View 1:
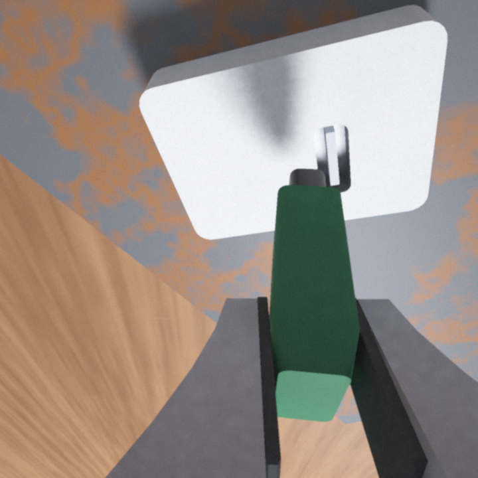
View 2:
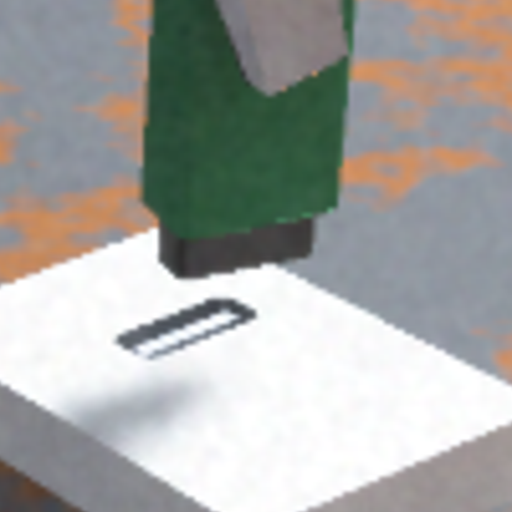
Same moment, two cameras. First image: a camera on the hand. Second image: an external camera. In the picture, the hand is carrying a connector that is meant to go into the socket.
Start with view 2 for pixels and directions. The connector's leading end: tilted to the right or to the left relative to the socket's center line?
Left
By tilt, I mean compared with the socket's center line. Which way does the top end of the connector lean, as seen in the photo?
Right
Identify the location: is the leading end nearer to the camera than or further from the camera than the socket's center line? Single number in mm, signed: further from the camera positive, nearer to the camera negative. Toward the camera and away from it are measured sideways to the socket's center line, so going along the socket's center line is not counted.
-5.9
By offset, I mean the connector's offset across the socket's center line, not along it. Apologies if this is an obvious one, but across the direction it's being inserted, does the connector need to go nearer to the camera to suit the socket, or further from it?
further
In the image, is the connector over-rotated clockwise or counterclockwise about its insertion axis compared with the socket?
clockwise
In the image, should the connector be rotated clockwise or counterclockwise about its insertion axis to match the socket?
counterclockwise
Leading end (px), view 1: (303, 203)
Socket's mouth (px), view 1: (333, 162)
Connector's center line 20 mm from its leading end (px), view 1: (304, 276)
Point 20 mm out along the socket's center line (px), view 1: (346, 218)
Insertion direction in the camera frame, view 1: [0.05, -0.70, 0.71]
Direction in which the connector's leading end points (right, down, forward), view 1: [0.10, -0.71, 0.69]
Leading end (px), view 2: (234, 257)
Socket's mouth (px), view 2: (186, 327)
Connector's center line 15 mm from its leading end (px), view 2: (242, 148)
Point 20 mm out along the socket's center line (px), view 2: (188, 184)
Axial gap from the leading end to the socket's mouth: 13.2 mm
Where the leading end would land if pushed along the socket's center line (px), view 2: (232, 351)
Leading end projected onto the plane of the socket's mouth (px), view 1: (299, 168)
